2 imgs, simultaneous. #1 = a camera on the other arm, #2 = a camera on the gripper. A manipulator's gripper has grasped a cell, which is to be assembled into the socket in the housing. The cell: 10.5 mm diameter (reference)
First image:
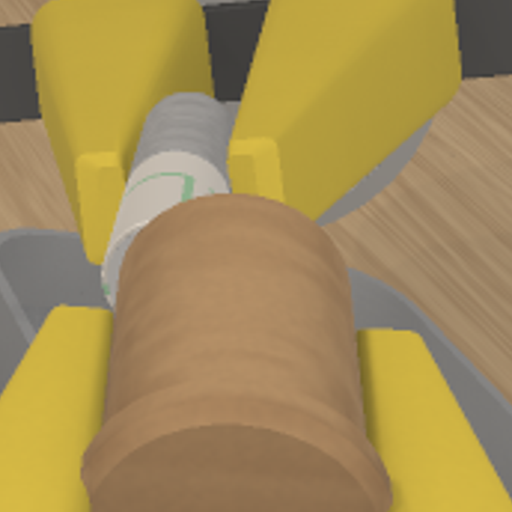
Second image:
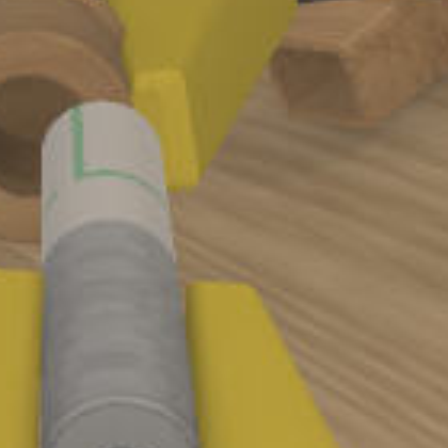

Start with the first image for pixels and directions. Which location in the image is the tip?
(161, 279)
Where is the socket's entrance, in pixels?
(233, 289)
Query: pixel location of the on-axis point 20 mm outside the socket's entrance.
(234, 165)
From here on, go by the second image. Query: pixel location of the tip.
(101, 153)
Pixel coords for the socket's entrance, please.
(30, 138)
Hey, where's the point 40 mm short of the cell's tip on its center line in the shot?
(119, 432)
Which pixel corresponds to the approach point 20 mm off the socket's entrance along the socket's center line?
(29, 196)
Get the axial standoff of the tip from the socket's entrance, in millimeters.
2.9 mm
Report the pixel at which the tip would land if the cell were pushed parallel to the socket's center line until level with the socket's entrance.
(100, 145)
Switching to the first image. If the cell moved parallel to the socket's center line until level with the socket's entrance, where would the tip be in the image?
(160, 299)
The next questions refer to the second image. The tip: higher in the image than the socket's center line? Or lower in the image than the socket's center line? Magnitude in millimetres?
Lower, 0.6 mm
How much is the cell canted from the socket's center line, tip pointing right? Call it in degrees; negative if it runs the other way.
0.2
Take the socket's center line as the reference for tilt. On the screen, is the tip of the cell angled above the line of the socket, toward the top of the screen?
Yes
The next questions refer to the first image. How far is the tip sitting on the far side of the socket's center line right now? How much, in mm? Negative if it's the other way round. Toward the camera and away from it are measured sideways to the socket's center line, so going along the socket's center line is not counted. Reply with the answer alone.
1.4
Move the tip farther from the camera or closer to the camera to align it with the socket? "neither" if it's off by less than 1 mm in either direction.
Closer
